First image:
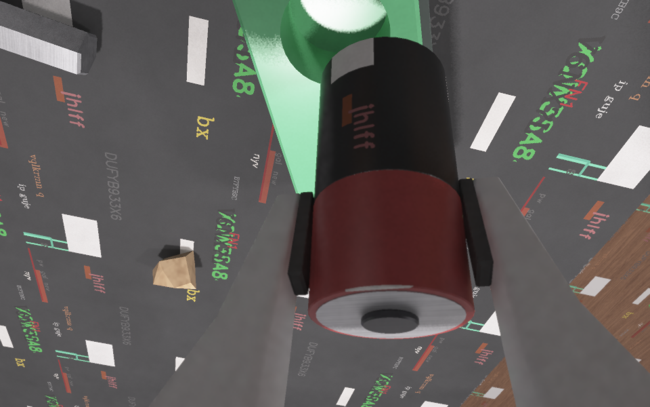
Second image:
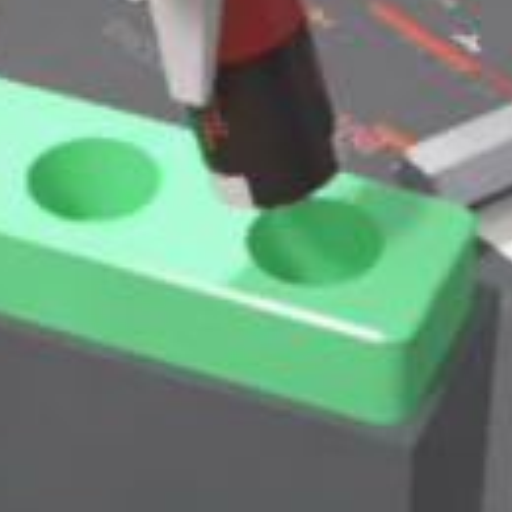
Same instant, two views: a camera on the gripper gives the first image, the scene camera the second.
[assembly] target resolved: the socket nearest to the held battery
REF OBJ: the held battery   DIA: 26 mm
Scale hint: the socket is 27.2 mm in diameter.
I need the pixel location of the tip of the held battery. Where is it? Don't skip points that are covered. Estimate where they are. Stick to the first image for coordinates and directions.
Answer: (382,85)
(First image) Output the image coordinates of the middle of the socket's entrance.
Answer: (334,35)
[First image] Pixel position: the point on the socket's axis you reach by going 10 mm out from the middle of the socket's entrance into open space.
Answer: (332,53)
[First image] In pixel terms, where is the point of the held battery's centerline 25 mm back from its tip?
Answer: (385,184)
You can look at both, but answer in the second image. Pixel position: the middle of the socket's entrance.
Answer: (314,240)
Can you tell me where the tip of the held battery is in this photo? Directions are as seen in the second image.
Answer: (279,173)
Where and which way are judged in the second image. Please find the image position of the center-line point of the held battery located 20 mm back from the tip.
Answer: (250,79)
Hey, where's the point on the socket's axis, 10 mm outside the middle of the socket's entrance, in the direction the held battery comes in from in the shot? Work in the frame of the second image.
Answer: (315,200)
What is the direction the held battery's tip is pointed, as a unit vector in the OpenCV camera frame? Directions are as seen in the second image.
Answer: [0.25, 0.76, 0.60]
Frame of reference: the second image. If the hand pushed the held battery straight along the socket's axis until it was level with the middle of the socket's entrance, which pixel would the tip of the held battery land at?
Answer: (278,270)
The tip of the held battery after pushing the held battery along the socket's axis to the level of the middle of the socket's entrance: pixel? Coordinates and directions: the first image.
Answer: (380,39)
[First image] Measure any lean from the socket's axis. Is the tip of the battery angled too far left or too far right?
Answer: Too far left
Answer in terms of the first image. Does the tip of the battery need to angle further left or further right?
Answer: Further right
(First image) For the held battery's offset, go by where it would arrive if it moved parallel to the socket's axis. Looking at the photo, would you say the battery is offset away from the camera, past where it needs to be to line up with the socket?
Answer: Yes
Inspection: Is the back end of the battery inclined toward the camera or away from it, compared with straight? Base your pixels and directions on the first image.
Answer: The back end is inclined 18° away from the camera.
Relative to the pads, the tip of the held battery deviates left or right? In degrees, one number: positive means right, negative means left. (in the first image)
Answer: 1
